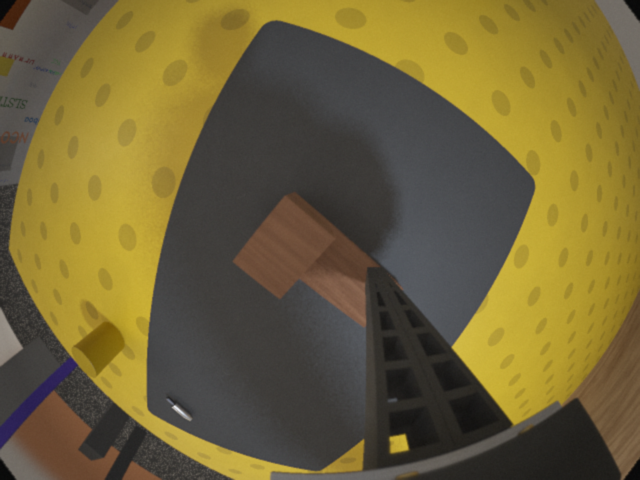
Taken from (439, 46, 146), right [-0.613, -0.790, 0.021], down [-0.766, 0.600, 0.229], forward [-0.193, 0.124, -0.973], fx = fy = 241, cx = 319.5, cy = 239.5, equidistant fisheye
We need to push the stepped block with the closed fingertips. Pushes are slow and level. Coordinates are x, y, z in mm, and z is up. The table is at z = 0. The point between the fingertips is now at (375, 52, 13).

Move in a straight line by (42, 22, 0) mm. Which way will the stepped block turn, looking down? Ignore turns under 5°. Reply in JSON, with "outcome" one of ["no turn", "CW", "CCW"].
{"outcome": "no turn"}

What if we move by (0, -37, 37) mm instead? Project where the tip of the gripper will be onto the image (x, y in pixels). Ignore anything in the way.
(451, 257)
